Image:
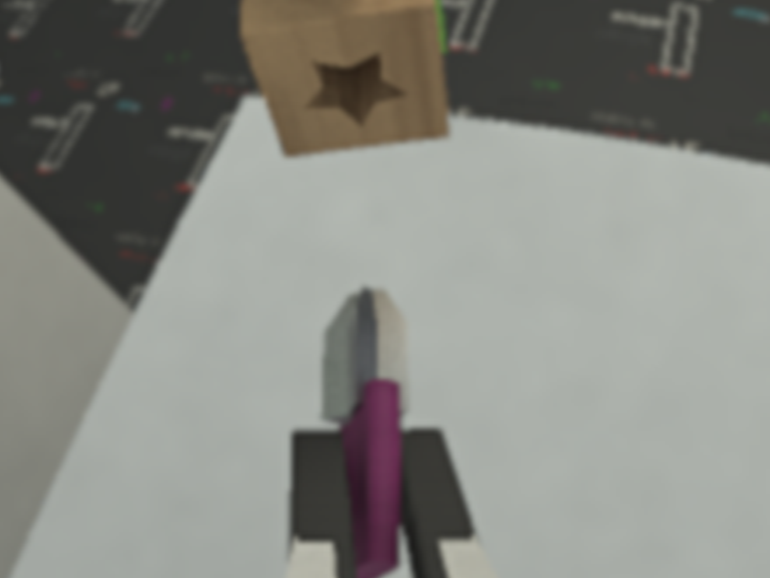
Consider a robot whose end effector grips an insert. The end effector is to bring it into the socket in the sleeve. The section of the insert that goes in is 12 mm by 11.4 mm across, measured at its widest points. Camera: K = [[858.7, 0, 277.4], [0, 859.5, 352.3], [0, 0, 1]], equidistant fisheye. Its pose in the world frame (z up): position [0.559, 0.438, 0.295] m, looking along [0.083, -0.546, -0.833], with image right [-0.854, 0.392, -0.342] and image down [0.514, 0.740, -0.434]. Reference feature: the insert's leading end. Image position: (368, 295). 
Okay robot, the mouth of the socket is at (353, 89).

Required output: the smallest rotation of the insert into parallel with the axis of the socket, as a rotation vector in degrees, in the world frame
[-1, 1, 2]
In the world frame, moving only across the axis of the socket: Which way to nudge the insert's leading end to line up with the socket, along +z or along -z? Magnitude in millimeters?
+z, 25.2 mm
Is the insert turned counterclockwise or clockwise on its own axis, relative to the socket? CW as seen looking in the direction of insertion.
Clockwise
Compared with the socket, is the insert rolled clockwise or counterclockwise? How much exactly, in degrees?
Clockwise, 28°
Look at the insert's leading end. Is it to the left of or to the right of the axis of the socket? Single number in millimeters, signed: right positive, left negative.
0.3
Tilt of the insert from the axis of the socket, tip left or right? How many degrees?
Right, 2°
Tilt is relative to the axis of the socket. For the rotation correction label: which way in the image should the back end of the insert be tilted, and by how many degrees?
Right, 2°
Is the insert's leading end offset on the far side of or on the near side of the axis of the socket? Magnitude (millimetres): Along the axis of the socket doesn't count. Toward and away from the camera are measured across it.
Far side, 25.8 mm
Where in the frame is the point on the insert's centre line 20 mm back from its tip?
(368, 423)
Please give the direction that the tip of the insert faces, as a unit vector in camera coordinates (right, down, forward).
[0.05, -0.88, 0.47]
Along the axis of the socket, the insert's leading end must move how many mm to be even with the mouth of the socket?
15.7 mm
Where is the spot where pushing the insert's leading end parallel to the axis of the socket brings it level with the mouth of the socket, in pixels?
(363, 208)
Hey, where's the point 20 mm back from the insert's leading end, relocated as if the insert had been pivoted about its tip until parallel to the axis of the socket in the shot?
(374, 424)
